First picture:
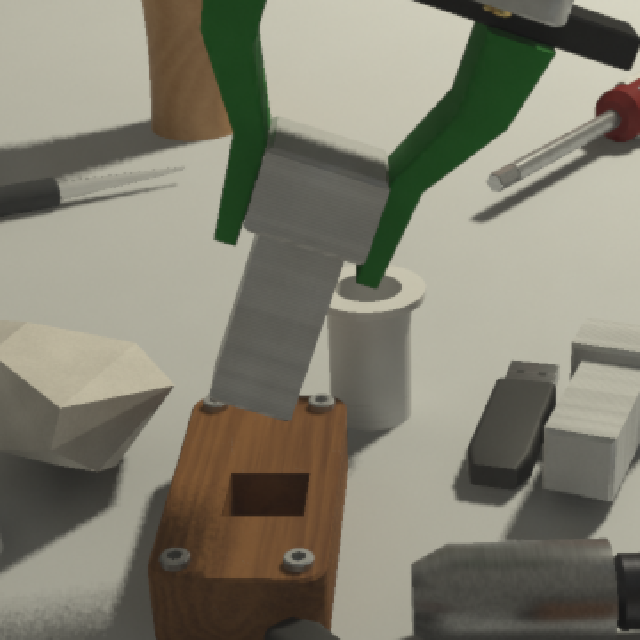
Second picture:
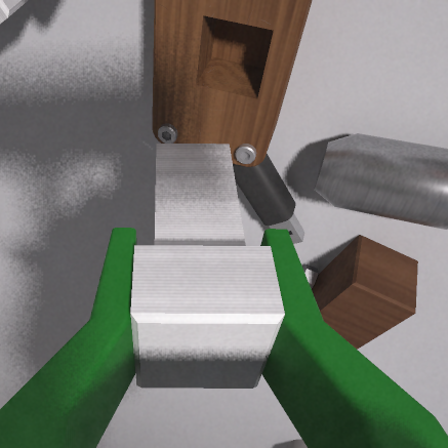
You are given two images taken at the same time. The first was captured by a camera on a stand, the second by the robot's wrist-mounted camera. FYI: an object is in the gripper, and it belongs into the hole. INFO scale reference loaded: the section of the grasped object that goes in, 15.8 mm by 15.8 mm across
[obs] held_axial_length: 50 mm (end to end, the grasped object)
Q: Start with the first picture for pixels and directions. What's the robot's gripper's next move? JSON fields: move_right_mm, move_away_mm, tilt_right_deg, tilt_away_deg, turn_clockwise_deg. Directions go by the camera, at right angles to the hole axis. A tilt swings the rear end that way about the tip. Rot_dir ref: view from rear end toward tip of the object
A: {"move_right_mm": 1.7, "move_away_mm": 11.2, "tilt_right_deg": -20, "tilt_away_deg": -3, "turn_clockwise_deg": 3}

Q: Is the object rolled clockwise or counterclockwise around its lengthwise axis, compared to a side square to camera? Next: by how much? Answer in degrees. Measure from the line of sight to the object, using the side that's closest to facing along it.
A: 4.2° counterclockwise
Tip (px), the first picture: [250, 395]
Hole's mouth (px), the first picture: [266, 494]
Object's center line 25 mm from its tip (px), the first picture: [289, 276]
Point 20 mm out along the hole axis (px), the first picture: [260, 409]
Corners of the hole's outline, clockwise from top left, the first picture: [231, 472], [310, 472], [303, 516], [221, 516]
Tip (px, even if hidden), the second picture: [190, 172]
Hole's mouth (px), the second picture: [231, 59]
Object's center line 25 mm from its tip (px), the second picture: [195, 248]
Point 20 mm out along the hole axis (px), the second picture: [208, 104]
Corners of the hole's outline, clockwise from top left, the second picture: [203, 15], [273, 30], [257, 99], [196, 84]
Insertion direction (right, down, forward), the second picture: [0.34, -0.79, 0.52]
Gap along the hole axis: 29.4 mm
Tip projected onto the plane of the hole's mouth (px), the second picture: [224, 102]
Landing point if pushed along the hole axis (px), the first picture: [260, 524]
